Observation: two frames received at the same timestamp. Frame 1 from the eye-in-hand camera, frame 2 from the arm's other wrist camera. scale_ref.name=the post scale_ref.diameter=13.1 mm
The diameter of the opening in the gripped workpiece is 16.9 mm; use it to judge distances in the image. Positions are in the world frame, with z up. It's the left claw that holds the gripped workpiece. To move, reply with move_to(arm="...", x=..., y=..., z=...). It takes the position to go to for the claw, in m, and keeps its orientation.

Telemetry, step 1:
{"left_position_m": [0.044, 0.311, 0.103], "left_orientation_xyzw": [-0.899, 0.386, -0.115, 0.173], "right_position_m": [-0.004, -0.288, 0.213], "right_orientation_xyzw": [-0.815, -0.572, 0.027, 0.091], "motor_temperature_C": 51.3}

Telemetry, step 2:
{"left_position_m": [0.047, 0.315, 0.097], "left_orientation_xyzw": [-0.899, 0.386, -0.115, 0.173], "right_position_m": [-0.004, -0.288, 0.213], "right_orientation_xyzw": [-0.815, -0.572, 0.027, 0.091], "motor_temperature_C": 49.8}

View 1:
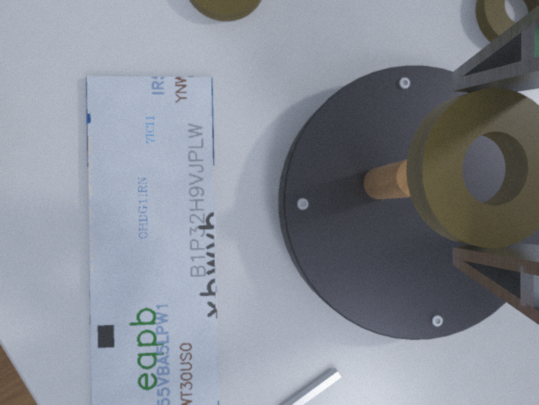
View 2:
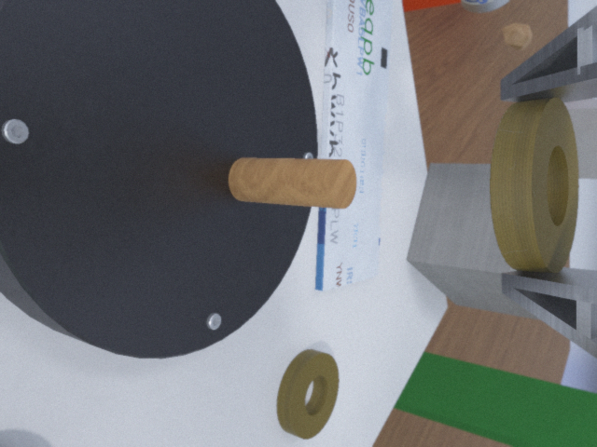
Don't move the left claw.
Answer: move_to(arm="left", x=0.047, y=0.315, z=0.097)
